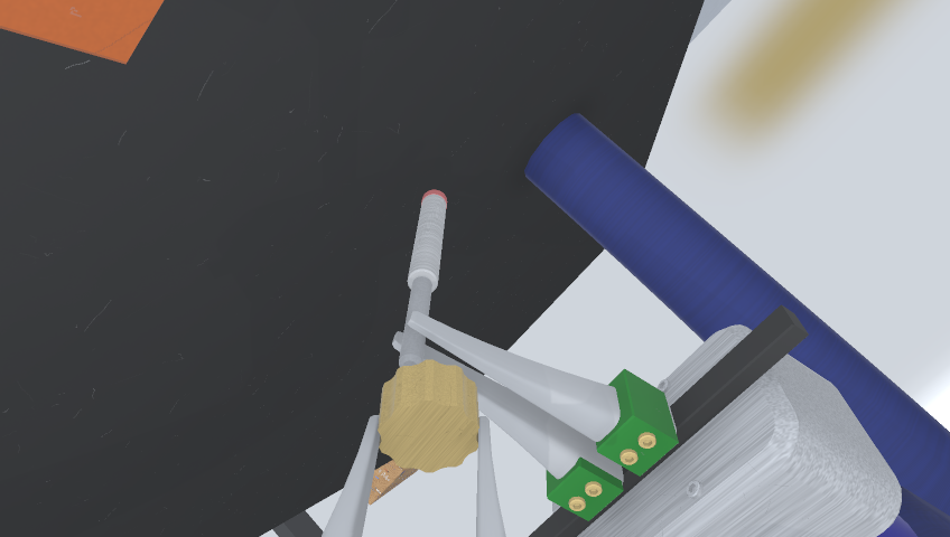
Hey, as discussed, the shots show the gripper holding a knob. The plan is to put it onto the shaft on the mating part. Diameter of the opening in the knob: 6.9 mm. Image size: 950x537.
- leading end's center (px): [429, 396]
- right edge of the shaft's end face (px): [417, 367]
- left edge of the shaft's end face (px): [403, 365]
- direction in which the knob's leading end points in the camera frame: [-0.05, -0.54, 0.84]
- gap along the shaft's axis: 10.9 mm
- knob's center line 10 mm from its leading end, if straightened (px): [427, 424]
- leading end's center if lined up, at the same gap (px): [406, 394]
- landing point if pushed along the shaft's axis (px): [432, 368]
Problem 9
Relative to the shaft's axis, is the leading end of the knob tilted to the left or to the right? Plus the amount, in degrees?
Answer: left, 3.3°
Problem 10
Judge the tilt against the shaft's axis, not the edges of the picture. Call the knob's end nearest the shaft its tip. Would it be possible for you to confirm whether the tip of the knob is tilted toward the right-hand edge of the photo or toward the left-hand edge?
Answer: It is tilted toward the left-hand edge.
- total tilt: 3.8°
